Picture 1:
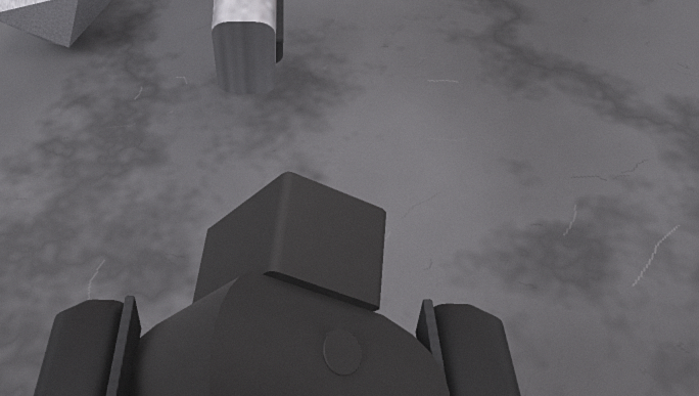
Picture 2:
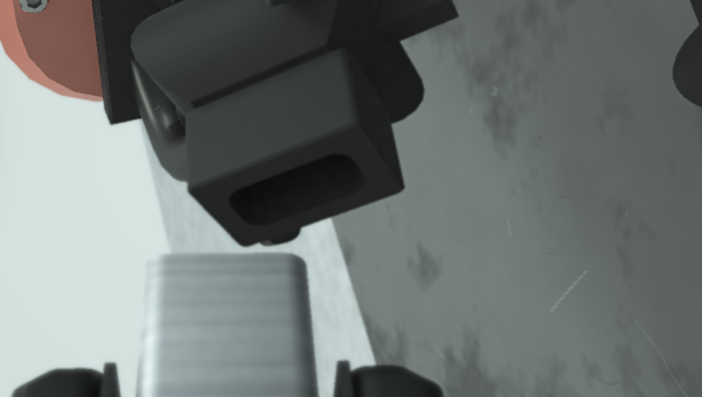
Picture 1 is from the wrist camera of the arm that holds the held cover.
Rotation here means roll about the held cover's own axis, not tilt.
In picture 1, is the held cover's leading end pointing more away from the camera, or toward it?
Away
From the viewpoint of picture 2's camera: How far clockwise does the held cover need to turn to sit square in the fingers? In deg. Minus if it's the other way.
29
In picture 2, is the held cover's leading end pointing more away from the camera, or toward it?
Toward
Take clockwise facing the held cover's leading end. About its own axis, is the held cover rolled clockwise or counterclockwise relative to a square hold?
Counterclockwise
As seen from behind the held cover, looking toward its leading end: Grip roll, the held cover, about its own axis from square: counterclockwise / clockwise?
Clockwise
